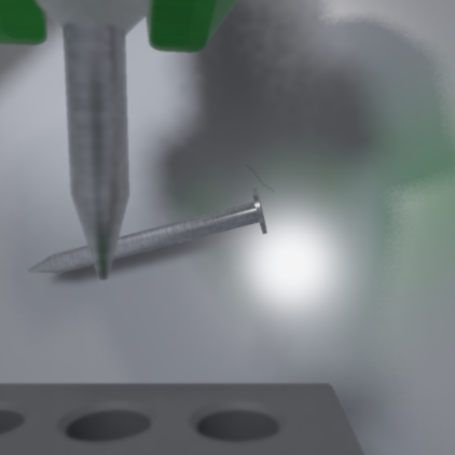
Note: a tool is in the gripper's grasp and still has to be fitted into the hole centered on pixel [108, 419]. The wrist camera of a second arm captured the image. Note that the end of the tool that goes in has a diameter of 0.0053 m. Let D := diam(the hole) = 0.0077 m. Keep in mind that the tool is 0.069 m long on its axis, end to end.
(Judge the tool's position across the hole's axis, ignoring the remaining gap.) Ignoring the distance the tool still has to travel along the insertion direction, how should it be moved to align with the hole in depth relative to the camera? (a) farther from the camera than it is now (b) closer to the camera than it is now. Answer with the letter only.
b
